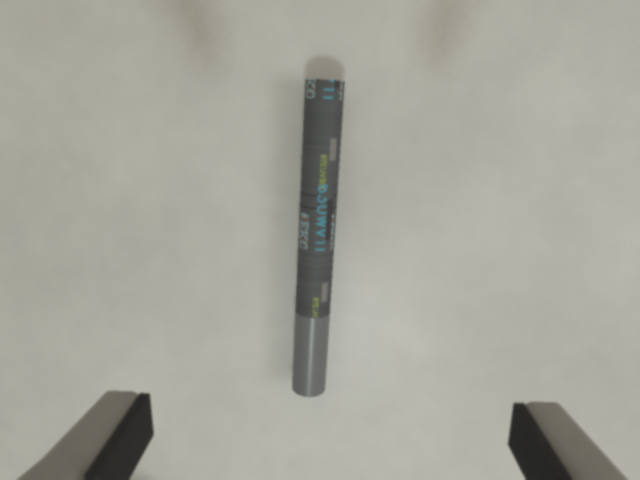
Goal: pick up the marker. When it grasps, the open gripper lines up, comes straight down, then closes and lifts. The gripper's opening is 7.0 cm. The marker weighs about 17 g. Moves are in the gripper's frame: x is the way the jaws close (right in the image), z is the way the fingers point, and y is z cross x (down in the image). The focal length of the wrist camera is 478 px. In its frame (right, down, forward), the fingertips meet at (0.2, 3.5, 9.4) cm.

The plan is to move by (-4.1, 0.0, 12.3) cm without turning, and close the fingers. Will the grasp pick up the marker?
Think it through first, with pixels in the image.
Open fingertips: (162, 240) and (318, 243)
Their height above the table: 0.5 cm
Way in: a finger hits the marker at (318, 240).
Answer: No

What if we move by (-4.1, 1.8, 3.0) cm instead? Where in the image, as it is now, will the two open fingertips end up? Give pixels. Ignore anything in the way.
(47, 397) and (306, 403)

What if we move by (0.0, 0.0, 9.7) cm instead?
(243, 260) and (422, 263)

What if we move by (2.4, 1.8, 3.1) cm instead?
(288, 400) and (550, 407)

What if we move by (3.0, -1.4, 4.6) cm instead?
(314, 272) and (567, 277)
